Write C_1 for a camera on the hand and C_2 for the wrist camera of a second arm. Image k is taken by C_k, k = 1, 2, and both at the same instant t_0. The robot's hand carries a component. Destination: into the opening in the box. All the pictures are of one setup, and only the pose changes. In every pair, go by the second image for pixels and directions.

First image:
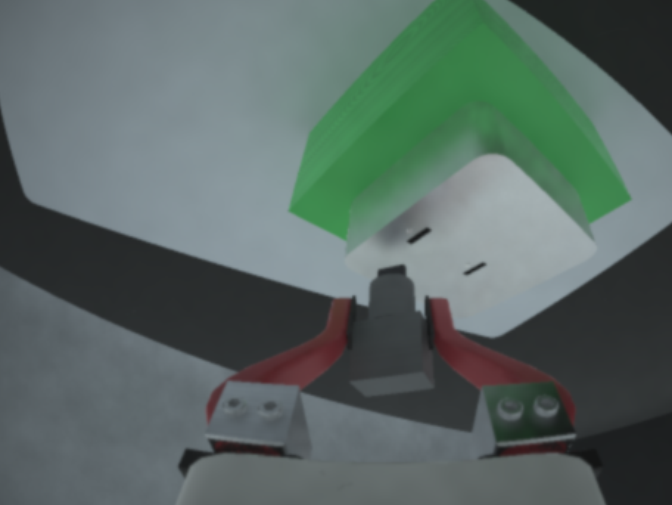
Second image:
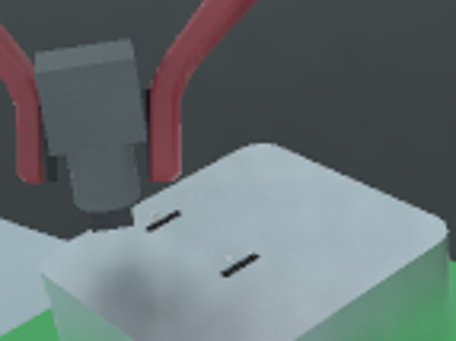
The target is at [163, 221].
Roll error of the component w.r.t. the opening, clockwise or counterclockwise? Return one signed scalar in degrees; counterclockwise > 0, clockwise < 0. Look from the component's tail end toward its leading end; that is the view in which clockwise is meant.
-31
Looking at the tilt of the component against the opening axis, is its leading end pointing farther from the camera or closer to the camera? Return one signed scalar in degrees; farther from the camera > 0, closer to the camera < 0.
-4
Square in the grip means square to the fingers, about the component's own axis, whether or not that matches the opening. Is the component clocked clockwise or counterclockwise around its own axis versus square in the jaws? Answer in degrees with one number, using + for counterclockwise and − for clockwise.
19
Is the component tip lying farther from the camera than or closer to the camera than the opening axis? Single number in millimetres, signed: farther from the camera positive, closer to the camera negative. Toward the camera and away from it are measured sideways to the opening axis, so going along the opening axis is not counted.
-7.2
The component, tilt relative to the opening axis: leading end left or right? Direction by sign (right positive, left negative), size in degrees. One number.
-3
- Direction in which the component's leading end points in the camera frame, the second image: [0.11, 0.90, 0.43]

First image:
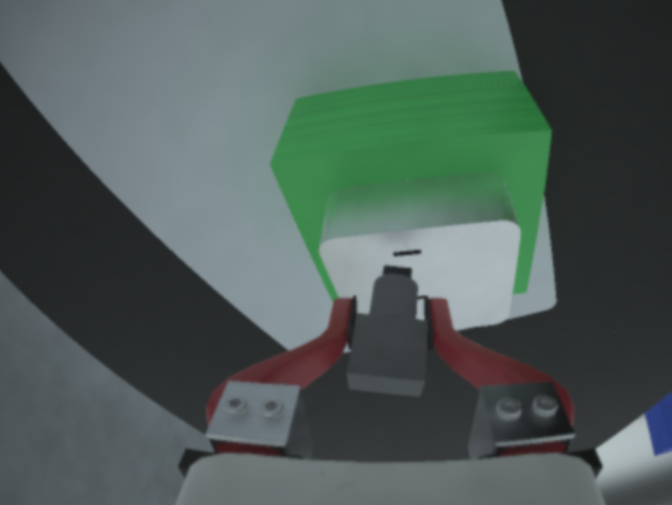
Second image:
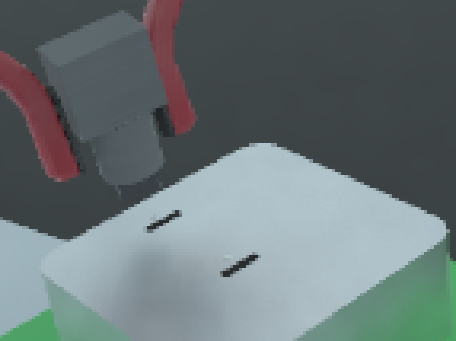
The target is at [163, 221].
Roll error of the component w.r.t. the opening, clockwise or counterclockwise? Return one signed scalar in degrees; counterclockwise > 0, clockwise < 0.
-11
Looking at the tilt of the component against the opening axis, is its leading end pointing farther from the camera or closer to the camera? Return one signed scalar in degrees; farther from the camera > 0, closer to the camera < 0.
3
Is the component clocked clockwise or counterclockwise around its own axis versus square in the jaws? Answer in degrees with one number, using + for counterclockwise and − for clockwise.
-3
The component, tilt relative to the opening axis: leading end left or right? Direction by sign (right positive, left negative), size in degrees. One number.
5
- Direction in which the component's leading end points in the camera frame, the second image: [0.22, 0.82, 0.54]

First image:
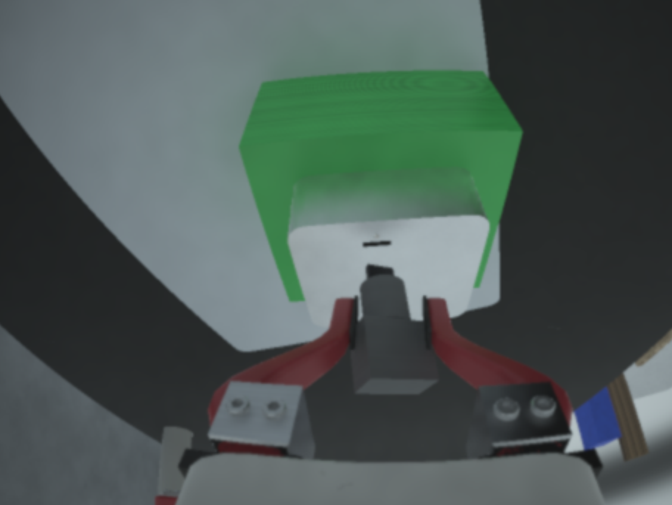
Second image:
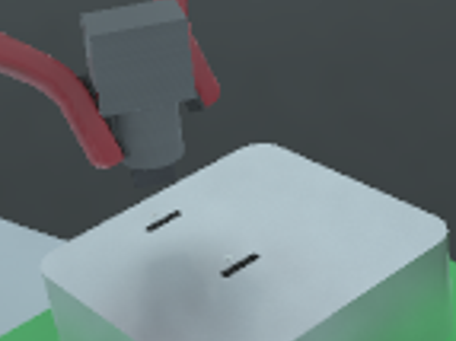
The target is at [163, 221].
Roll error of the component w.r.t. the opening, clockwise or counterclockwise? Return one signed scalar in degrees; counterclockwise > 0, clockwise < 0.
-25
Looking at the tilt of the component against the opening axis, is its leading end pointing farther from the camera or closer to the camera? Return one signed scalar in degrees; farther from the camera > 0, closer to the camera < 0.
1
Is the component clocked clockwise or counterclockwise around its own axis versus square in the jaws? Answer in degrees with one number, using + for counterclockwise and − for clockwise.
-25
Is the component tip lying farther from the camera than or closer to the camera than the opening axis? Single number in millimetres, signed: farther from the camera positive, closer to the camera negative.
0.1
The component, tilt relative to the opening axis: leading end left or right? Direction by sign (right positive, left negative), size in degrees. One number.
-3
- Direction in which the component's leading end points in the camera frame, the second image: [0.09, 0.86, 0.50]

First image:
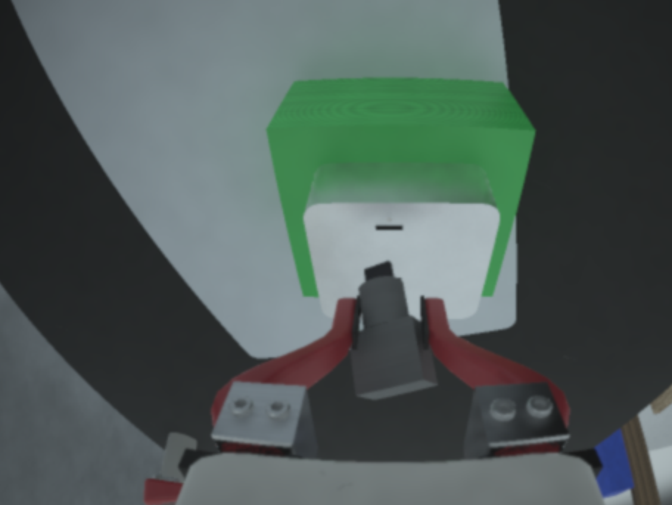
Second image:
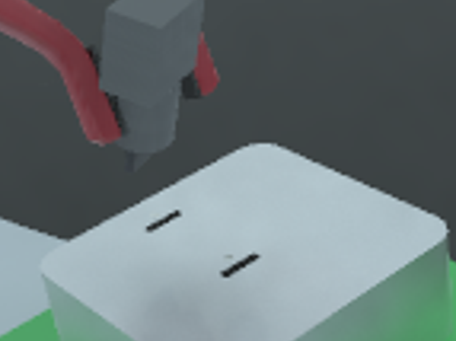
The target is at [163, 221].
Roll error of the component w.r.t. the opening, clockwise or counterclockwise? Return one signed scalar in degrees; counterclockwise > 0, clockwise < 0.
25
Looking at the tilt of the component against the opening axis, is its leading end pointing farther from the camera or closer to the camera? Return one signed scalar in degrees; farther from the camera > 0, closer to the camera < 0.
9
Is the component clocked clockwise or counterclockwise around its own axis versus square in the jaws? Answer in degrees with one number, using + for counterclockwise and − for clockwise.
24
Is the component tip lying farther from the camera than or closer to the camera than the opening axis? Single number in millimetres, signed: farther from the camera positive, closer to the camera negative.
-2.7
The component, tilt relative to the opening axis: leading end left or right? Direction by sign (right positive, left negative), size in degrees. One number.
-15
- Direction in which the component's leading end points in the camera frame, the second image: [-0.13, 0.81, 0.58]
